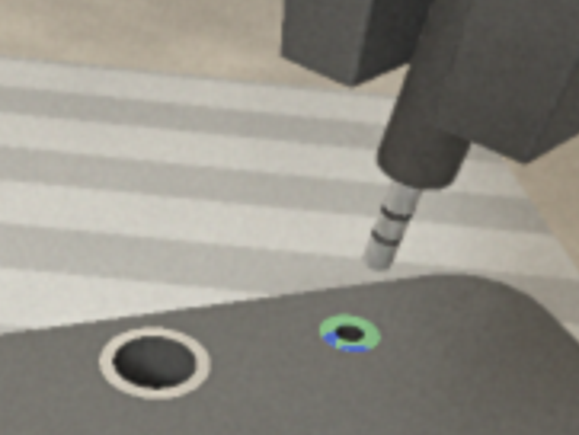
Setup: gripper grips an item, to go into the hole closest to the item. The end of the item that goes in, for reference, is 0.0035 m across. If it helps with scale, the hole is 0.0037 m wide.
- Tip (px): (375, 264)
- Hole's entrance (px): (349, 333)
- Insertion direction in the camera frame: [0.01, 0.77, 0.63]
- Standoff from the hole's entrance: 11.1 mm
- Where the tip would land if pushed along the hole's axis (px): (358, 338)
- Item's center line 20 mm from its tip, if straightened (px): (410, 105)

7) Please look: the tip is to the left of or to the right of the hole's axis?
Right

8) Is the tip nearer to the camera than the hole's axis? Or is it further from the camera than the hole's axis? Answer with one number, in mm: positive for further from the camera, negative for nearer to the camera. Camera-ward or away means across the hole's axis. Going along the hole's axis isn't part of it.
-0.6

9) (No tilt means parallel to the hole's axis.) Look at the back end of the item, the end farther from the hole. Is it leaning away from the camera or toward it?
Toward it

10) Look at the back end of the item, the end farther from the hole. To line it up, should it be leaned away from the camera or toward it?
Away

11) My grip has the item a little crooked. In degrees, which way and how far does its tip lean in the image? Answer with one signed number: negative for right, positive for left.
8°

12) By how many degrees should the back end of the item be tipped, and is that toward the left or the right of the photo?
8°, toward the left.
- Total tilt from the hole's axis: 9 deg
